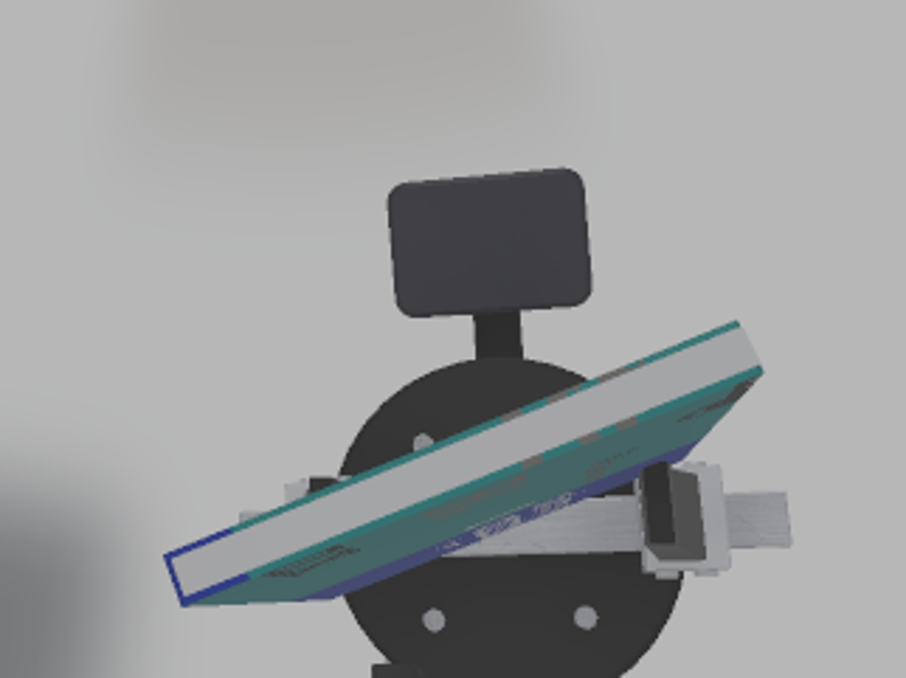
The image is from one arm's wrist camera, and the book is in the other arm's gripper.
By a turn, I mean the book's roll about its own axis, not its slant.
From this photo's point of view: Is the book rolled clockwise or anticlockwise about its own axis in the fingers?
Anticlockwise
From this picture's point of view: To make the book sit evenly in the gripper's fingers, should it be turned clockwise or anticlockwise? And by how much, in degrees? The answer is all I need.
Clockwise, 19.5°
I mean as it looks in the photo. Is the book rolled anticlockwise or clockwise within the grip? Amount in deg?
Anticlockwise, 19.5°
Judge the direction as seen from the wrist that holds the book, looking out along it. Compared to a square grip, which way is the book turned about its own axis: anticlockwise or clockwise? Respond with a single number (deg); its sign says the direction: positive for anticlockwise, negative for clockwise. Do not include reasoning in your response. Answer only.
-19.5
